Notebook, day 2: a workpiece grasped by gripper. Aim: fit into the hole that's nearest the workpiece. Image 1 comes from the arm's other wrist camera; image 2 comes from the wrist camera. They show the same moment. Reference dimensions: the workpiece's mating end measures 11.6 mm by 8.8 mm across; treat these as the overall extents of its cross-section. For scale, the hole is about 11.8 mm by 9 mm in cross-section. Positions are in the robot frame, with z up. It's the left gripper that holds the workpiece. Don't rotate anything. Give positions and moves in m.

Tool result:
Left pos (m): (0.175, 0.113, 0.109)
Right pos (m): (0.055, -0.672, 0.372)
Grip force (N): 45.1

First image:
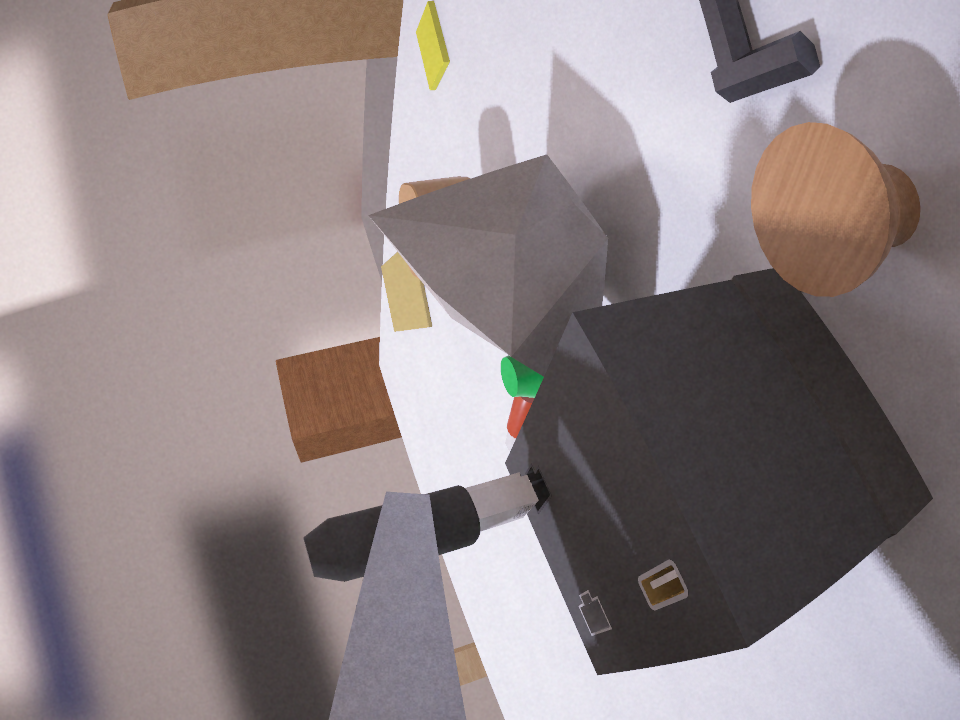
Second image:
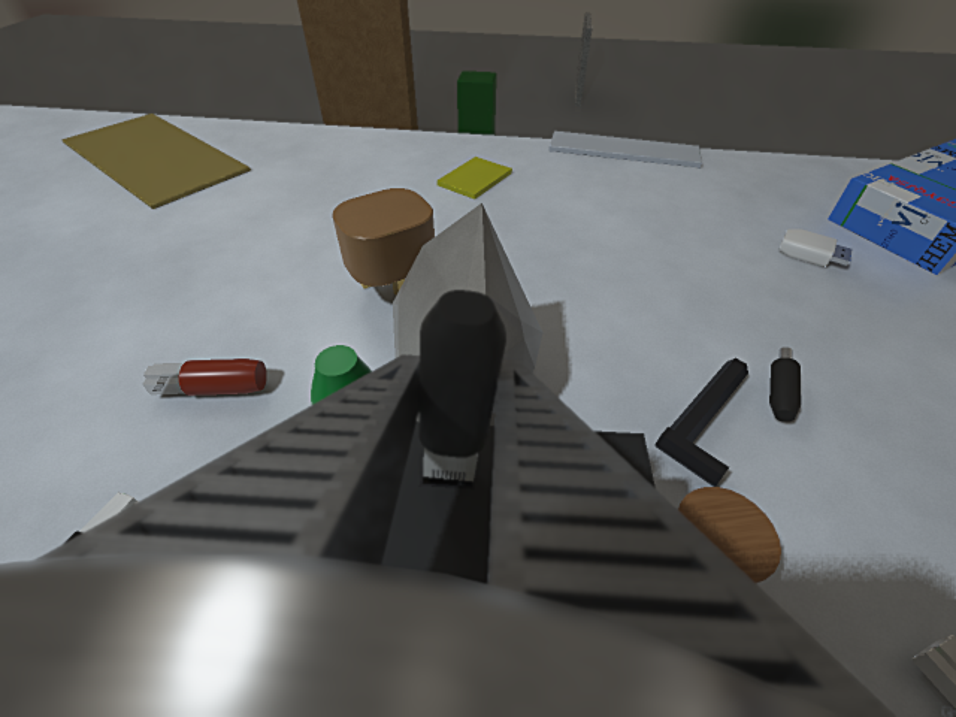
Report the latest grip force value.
45.1 N

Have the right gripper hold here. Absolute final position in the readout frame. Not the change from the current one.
(0.055, -0.672, 0.372)

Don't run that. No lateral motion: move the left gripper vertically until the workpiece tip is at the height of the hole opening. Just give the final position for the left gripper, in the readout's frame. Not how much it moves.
(0.175, 0.113, 0.105)
